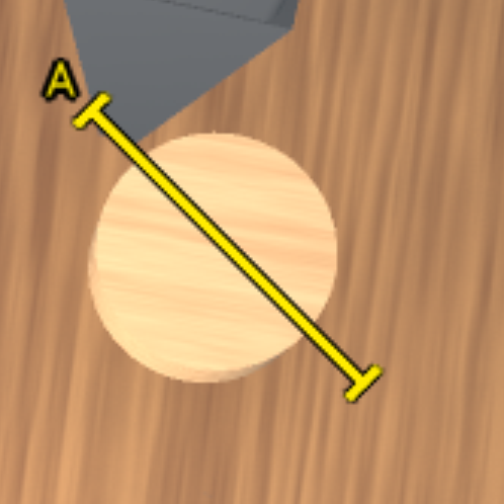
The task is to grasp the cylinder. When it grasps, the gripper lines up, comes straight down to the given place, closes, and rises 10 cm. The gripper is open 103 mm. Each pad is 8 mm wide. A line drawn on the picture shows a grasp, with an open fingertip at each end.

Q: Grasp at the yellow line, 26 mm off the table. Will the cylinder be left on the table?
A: Yes
